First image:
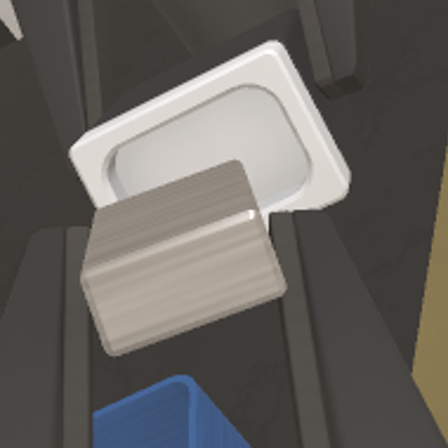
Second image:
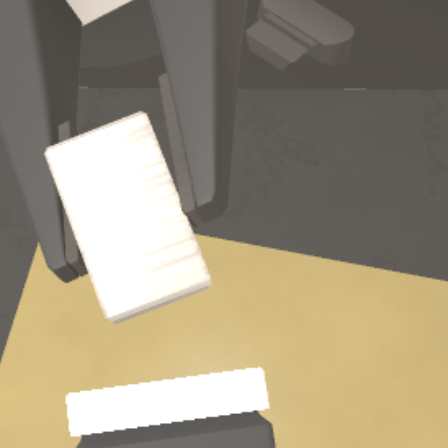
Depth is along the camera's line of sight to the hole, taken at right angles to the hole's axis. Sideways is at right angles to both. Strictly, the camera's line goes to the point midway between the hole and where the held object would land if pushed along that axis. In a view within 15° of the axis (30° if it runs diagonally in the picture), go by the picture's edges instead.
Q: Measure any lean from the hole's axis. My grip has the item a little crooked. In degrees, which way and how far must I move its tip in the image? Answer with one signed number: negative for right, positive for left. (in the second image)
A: 12.7°

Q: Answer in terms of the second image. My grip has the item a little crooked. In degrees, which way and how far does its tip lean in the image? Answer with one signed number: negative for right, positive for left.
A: -12.7°

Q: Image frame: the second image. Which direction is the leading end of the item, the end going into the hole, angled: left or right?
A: right

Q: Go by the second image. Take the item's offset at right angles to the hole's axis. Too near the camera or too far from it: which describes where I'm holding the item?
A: Too far from it.

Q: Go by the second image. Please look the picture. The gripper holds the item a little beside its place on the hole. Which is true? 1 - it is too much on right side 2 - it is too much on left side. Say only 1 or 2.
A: 1

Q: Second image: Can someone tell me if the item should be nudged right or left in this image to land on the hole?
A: It should be nudged left.
